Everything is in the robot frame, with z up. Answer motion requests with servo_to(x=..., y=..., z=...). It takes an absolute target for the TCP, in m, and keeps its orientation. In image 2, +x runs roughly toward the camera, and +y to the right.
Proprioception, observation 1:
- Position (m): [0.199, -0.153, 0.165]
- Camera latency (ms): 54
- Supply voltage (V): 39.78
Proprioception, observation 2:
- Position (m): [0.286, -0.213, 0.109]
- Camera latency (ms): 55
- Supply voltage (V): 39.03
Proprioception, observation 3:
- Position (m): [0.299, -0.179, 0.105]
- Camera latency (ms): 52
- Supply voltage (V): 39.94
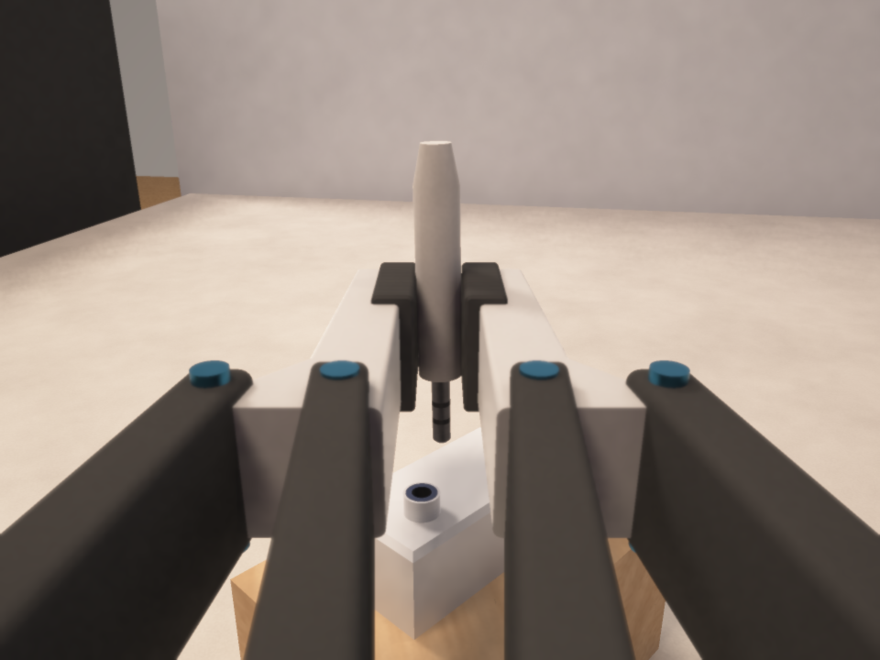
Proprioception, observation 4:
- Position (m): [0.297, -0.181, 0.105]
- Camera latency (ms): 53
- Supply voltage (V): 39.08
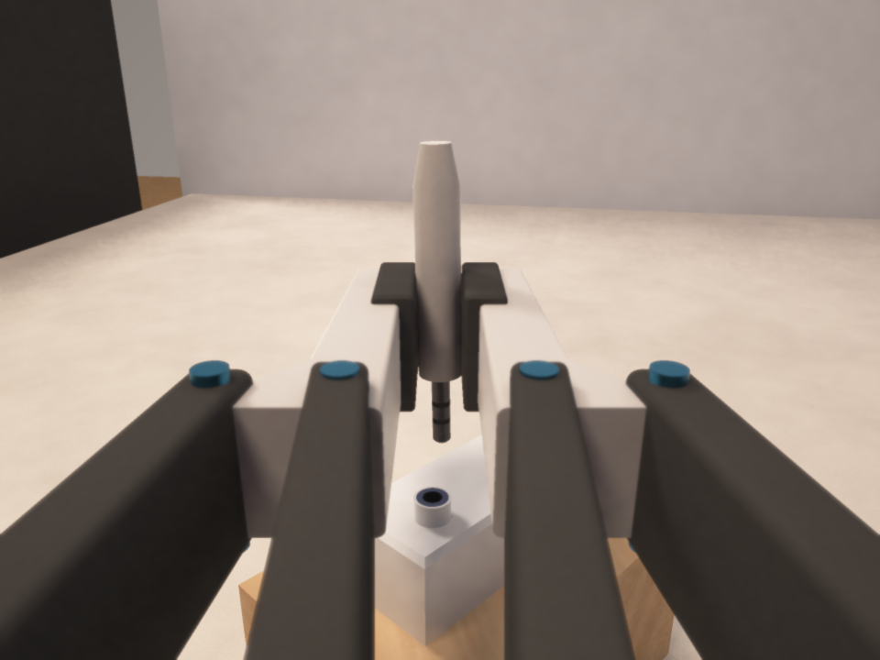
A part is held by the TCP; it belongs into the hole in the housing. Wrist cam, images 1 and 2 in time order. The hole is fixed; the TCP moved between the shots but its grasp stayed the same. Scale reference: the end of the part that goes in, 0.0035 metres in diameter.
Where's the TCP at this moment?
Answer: [0.297, -0.181, 0.105]
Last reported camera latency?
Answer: 53 ms
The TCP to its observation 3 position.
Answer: servo_to(x=0.299, y=-0.179, z=0.105)
